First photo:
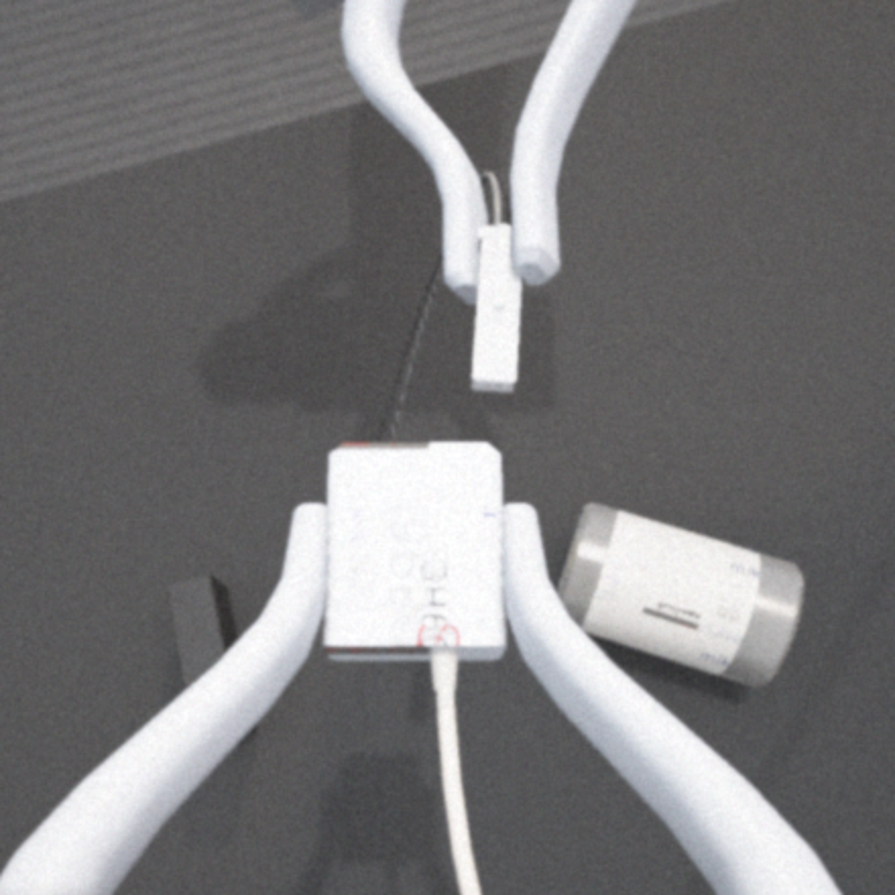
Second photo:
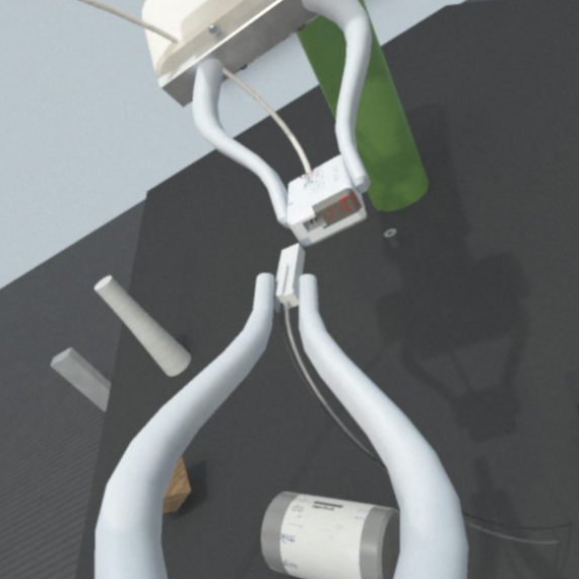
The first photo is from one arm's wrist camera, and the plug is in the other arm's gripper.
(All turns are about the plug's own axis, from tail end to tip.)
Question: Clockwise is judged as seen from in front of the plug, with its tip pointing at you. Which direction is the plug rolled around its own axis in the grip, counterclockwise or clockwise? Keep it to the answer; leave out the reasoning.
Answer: clockwise
